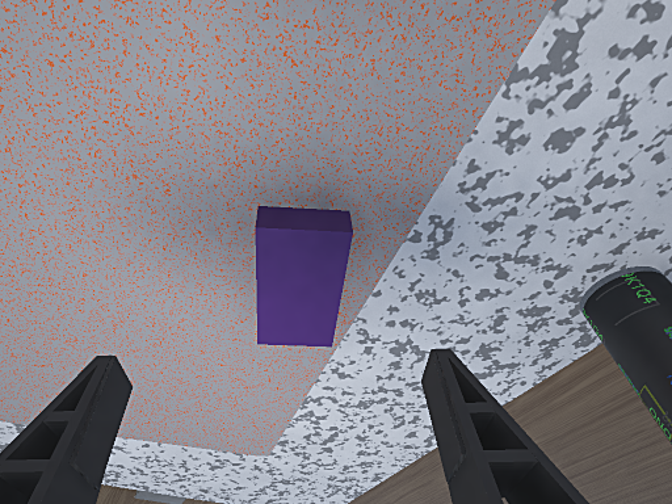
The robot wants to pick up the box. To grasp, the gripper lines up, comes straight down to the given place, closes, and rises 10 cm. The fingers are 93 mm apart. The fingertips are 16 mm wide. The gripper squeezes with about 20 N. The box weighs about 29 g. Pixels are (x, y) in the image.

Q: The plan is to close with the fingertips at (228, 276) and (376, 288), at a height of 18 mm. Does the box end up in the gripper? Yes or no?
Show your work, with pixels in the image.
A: Way in: clear.
The fingers overlap it by 4 mm from their tips.
Width at the pads: 53 mm
Once gripped, the pads press on it head-on.
Weight: about 29 g
Center of mass: (299, 284), 8 mm horizontally from the middle of where it's gripped
The pads can hold that.
Answer: Yes
